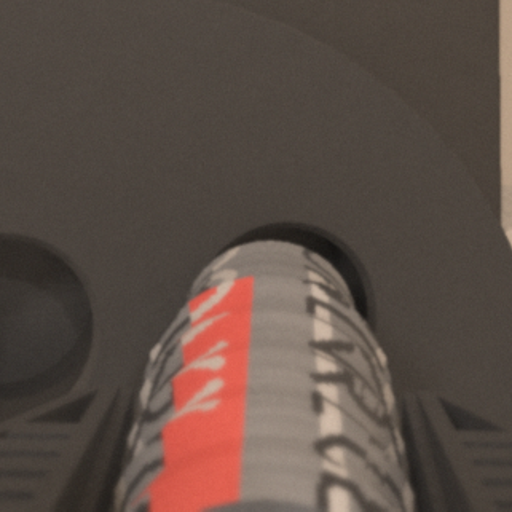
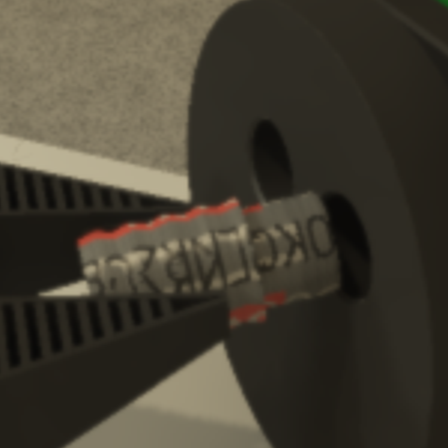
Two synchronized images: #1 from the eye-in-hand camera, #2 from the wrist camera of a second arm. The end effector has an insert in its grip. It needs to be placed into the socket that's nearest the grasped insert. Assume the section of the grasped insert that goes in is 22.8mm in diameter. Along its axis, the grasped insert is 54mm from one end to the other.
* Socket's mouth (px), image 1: (284, 320)
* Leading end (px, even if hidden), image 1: (269, 321)
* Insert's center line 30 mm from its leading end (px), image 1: (265, 465)
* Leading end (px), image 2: (325, 241)
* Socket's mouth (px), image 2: (342, 247)
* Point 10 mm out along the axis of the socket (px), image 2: (301, 257)
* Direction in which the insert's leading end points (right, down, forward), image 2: [0.97, -0.23, -0.04]
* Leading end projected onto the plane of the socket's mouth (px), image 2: (337, 238)
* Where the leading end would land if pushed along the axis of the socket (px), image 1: (265, 314)
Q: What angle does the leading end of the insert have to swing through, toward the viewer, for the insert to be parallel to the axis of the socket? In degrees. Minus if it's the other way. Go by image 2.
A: -15
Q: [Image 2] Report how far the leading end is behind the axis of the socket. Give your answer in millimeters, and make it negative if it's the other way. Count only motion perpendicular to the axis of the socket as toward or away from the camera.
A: 1.5
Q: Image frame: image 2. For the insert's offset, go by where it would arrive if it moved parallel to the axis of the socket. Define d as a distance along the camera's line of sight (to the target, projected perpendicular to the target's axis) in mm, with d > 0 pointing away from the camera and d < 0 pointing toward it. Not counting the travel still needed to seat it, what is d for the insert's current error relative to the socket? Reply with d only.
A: 1.5
